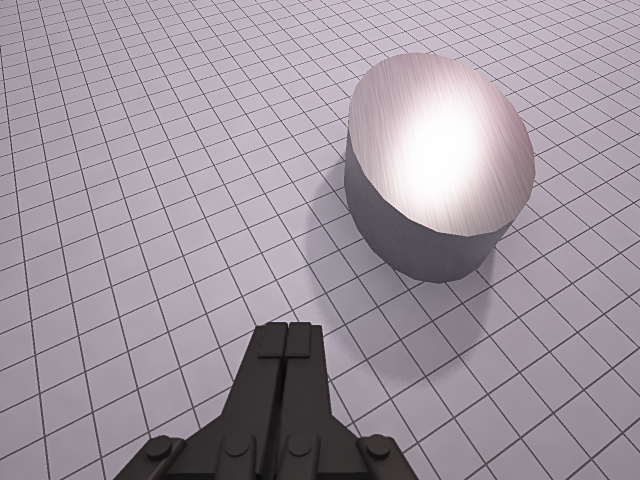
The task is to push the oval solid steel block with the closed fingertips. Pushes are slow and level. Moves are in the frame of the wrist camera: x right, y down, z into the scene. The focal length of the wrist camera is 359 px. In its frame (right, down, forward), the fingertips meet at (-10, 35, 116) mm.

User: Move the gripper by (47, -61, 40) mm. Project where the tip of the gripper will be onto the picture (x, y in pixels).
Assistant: (405, 181)

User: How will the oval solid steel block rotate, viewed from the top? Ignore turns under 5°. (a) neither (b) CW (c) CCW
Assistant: a

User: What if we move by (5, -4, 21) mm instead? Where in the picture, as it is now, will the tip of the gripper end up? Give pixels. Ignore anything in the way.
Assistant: (306, 321)
